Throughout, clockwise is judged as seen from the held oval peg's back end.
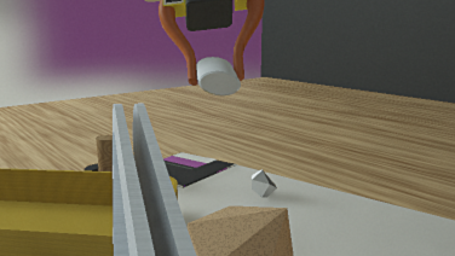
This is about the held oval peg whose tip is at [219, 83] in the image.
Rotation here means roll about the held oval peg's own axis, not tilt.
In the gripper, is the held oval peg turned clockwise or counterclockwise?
counterclockwise
